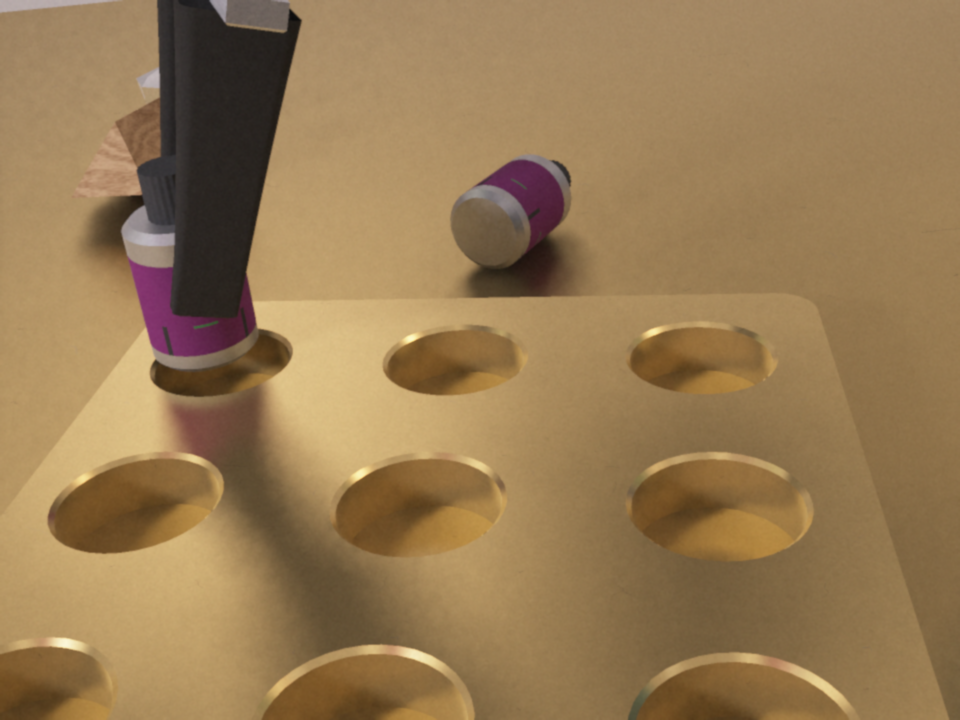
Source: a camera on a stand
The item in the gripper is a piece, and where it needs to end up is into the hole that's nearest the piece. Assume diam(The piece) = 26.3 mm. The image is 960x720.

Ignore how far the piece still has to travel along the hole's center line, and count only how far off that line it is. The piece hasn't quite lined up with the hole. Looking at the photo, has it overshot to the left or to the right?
It has overshot to the left.

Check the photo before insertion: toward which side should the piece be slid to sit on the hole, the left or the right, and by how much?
The right, 3 mm

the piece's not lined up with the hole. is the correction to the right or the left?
to the right

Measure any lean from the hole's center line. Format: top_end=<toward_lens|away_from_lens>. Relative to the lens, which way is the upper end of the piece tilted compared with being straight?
top_end=toward_lens

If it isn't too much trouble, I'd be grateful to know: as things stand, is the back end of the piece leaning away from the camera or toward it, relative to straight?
Toward

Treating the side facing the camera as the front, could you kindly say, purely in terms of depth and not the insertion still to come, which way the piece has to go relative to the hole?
Toward the front
